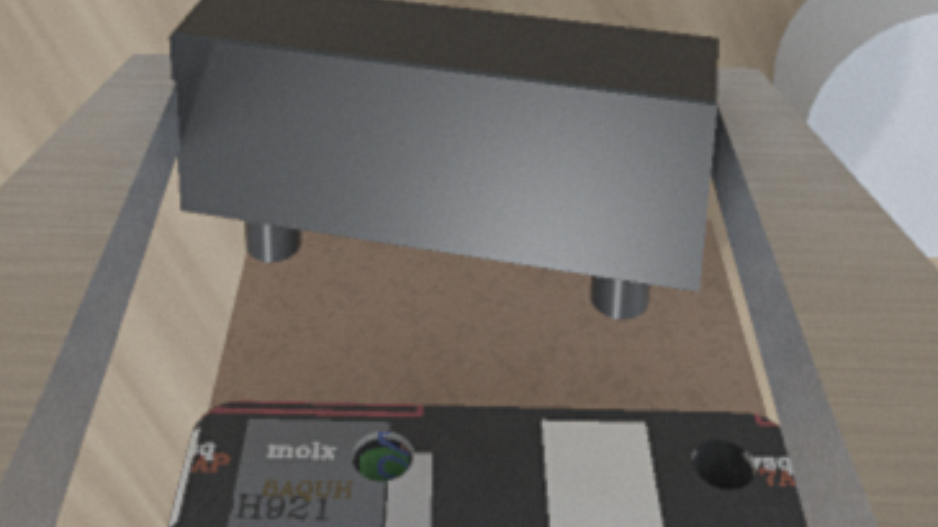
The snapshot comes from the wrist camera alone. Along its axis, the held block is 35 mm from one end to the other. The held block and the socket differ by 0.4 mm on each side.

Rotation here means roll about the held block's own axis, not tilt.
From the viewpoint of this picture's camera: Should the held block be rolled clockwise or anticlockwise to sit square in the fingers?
Anticlockwise
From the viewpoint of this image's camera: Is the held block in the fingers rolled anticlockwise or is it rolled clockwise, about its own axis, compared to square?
Clockwise
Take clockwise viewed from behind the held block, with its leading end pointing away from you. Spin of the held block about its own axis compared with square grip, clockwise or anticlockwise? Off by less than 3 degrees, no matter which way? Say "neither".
Clockwise
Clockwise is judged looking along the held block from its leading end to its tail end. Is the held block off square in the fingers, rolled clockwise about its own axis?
No
